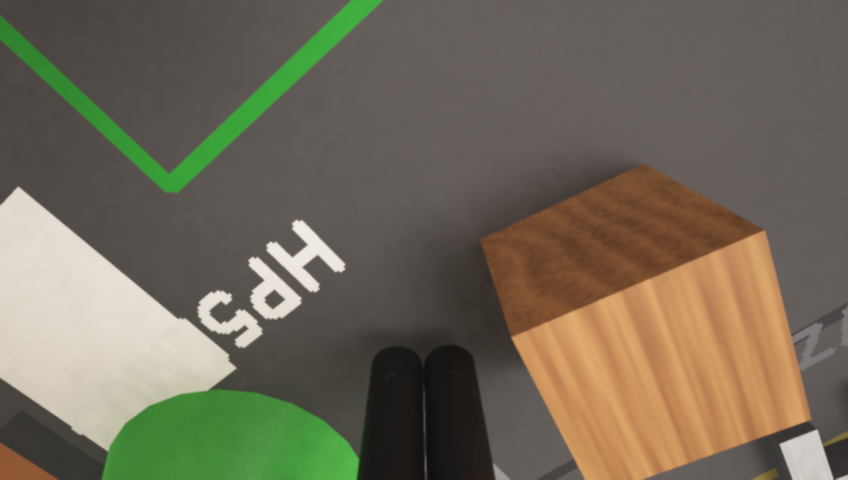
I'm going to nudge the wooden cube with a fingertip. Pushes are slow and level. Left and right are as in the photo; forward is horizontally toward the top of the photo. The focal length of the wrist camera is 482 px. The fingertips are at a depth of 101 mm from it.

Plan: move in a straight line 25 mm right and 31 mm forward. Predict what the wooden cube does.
It slides, and turns clockwise by about 30° (seen from above).

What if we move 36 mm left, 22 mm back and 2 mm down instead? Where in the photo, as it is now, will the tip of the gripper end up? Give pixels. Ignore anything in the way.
(268, 450)

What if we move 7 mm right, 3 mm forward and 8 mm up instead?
(461, 393)

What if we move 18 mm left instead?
(338, 378)
